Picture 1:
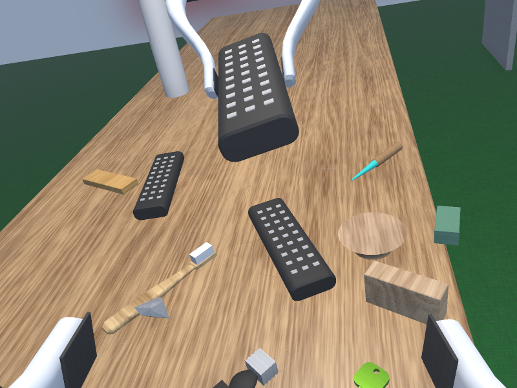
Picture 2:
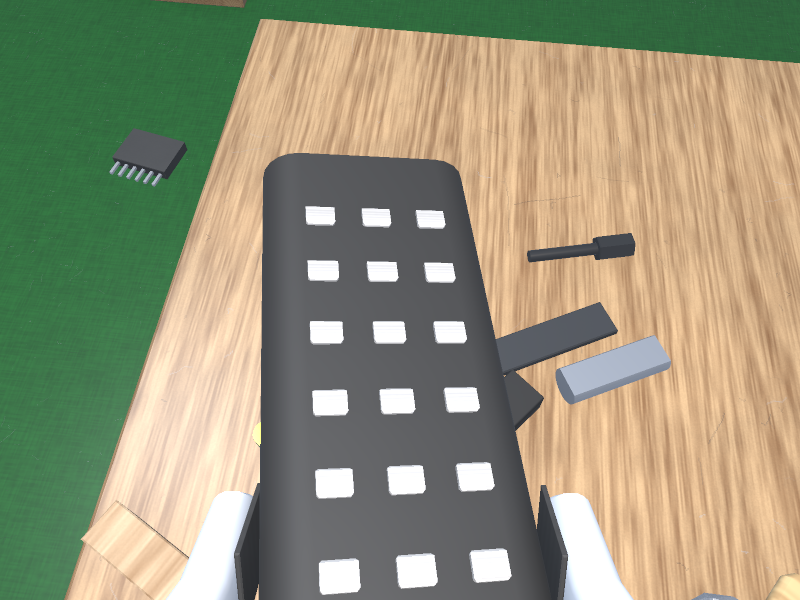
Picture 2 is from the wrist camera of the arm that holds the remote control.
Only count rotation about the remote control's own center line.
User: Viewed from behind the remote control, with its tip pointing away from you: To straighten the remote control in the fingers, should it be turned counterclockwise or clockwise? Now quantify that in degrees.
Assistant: 9° counterclockwise
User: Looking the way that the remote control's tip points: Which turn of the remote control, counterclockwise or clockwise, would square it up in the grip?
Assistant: counterclockwise
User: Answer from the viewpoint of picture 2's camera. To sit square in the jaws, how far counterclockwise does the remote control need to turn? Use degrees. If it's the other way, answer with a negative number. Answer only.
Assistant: +9
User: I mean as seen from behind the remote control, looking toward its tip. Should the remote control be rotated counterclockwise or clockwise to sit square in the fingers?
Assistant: counterclockwise
